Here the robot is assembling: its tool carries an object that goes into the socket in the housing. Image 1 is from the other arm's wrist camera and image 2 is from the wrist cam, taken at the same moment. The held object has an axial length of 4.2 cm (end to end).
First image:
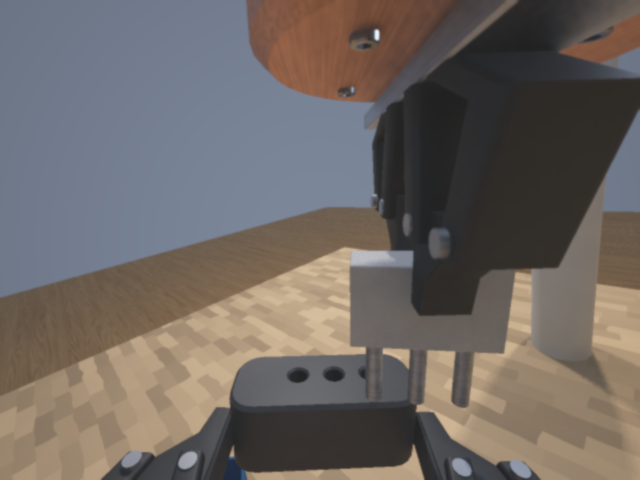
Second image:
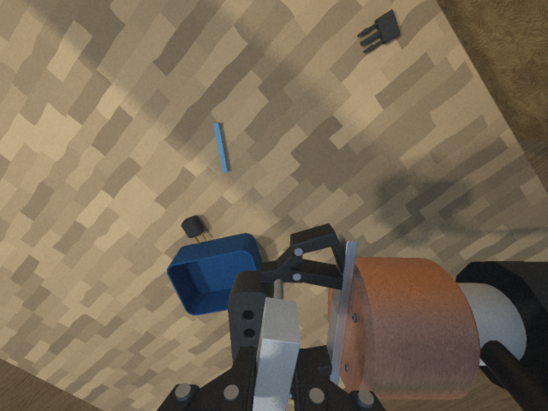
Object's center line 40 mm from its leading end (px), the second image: (274, 375)

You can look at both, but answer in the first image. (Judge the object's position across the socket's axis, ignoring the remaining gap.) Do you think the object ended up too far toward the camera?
Yes

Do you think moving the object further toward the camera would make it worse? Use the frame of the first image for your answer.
Yes
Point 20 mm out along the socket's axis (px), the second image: (244, 365)

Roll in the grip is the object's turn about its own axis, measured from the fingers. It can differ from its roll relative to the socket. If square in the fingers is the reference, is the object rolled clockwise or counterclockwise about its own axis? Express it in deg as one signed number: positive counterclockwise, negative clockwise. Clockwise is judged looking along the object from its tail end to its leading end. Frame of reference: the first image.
-7
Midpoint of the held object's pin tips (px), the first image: (415, 398)
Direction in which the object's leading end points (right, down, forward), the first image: [0.03, 0.97, 0.25]
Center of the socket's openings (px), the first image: (333, 373)

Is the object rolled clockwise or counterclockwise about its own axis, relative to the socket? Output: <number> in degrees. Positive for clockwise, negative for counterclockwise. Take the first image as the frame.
10

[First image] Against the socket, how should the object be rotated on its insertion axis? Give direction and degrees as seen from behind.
Anticlockwise 10°

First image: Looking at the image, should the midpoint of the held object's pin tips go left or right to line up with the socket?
Left

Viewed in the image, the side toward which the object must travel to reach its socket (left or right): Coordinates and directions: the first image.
Left
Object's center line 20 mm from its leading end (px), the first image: (419, 337)
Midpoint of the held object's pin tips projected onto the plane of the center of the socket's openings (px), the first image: (415, 406)

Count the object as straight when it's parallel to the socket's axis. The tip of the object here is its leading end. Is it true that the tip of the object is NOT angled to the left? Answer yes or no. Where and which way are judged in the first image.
yes

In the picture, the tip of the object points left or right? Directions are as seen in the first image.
right
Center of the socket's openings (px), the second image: (249, 334)
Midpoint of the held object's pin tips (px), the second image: (275, 302)
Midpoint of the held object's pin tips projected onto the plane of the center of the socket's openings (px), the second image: (275, 299)

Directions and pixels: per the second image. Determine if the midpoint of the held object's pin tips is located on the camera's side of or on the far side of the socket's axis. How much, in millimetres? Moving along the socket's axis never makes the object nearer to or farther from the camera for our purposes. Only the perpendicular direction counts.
Camera's side, 24 mm

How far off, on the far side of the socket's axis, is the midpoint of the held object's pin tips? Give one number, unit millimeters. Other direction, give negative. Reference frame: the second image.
-24
